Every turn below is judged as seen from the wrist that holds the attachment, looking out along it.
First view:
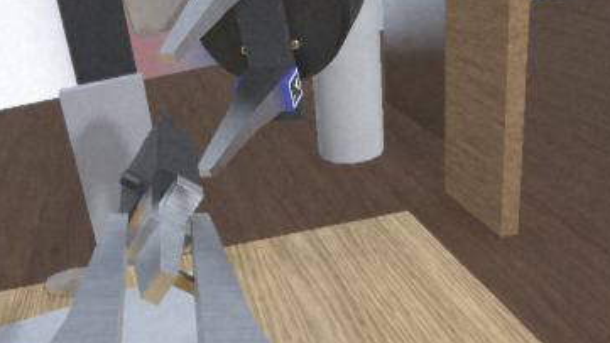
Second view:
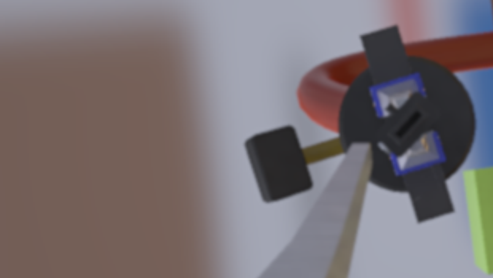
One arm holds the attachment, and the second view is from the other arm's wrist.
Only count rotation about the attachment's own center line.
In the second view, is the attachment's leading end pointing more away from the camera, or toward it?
toward
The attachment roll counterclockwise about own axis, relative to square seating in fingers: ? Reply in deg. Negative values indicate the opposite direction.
-30
